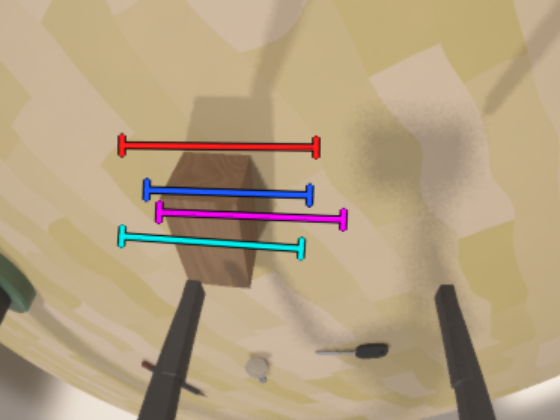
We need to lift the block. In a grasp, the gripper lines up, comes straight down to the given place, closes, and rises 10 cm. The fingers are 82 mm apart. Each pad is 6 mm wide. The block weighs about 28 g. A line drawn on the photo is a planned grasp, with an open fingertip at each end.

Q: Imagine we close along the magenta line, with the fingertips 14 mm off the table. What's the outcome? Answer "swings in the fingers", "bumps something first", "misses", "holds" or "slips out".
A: holds
